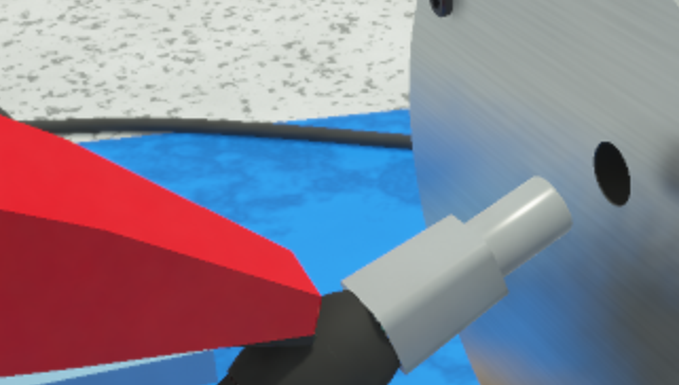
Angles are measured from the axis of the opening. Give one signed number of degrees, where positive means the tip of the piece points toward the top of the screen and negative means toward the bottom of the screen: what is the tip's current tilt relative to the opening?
17.8

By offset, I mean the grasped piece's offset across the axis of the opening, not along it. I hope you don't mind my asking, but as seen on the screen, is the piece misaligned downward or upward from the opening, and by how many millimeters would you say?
Downward, 2 mm

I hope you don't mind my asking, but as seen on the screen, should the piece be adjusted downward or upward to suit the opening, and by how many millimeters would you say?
Upward, 2 mm

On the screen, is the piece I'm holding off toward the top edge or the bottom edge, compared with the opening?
bottom

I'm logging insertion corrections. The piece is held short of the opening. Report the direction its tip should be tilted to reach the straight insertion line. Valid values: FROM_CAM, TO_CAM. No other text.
FROM_CAM

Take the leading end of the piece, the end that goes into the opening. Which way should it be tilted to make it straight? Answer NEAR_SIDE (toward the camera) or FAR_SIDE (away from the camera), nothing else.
FAR_SIDE
